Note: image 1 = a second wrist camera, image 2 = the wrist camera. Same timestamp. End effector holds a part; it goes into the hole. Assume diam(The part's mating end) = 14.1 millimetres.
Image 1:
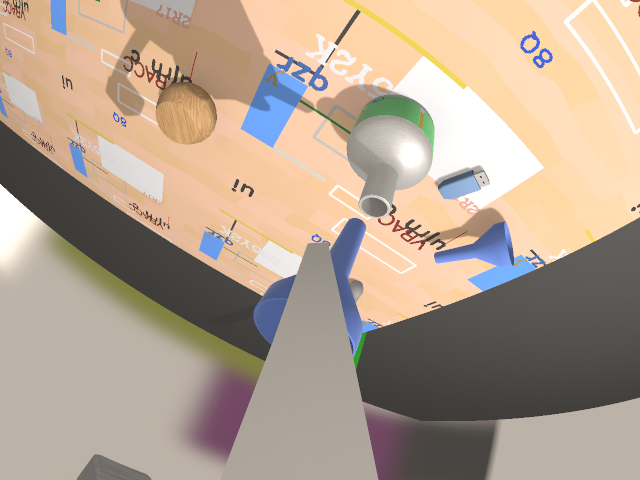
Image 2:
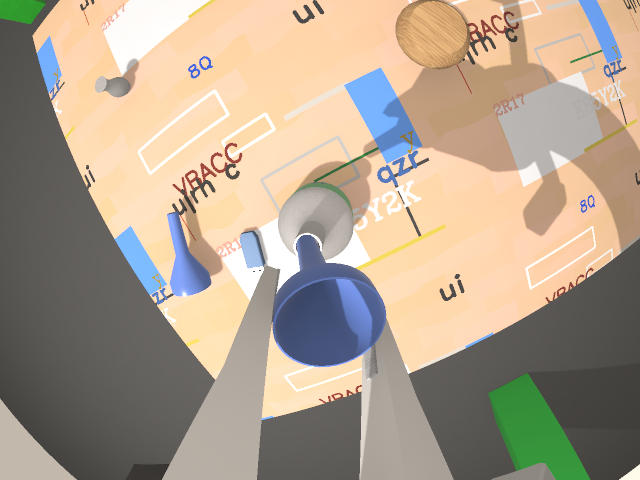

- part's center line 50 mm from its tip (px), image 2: (319, 289)
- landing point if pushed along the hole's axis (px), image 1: (362, 208)
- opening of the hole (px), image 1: (374, 207)
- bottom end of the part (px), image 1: (356, 226)
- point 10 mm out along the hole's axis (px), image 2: (305, 252)
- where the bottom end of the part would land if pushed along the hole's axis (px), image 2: (309, 236)

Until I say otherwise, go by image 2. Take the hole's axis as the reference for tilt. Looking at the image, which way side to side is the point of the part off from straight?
Left

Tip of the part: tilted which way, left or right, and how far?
14° to the left

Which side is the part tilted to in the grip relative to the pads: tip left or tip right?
left
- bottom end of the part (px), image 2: (306, 243)
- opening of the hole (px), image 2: (307, 247)
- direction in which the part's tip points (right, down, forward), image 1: [0.35, -0.59, 0.73]

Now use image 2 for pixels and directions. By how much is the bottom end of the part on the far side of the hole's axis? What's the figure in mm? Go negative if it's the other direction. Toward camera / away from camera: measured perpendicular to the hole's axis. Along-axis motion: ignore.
-7.2

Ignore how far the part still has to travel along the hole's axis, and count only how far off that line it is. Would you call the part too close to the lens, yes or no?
Yes
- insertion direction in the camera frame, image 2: [0.07, -0.32, 0.95]
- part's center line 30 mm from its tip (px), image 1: (339, 261)
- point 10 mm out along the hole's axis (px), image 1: (370, 220)
